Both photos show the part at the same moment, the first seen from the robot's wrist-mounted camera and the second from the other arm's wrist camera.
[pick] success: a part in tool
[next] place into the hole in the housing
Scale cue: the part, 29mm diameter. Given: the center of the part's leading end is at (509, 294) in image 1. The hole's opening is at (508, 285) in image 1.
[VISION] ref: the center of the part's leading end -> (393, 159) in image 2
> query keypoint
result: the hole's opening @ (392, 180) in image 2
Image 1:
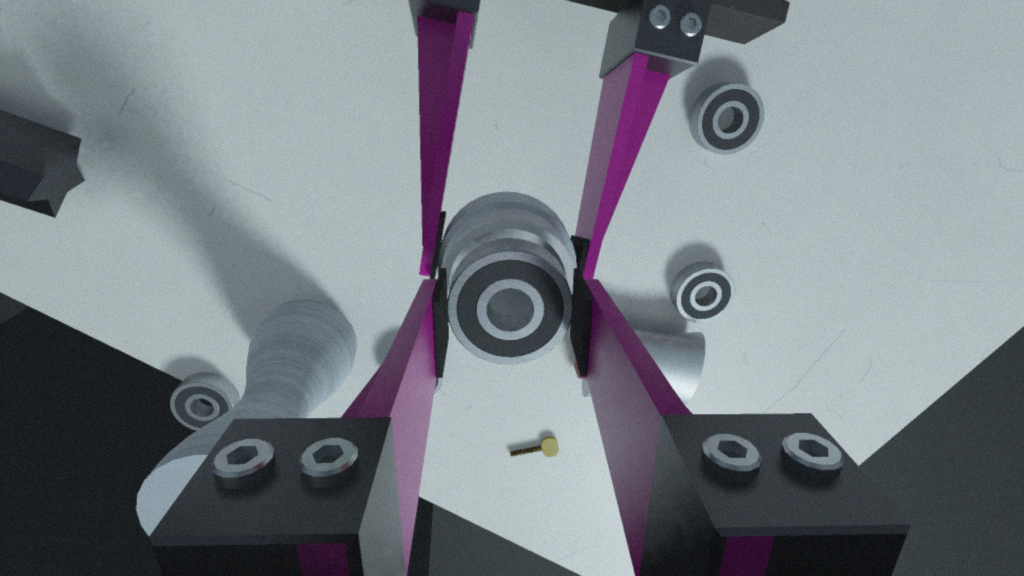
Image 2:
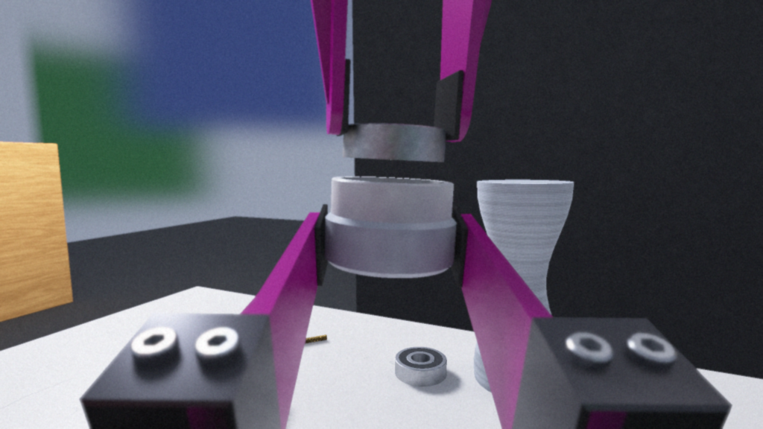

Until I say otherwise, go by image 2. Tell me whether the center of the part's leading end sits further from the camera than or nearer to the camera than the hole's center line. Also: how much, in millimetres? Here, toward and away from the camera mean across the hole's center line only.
0.0 mm
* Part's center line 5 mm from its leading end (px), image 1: (509, 303)
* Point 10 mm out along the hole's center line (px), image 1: (509, 301)
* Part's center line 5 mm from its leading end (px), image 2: (394, 142)
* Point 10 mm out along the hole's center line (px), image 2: (394, 145)
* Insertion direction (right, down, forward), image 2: [-0.04, 0.99, 0.13]
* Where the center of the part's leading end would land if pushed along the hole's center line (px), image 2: (392, 180)
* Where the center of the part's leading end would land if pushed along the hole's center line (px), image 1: (508, 285)
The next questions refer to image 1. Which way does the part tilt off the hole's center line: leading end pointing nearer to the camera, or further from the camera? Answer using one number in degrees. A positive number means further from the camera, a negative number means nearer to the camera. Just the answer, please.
0
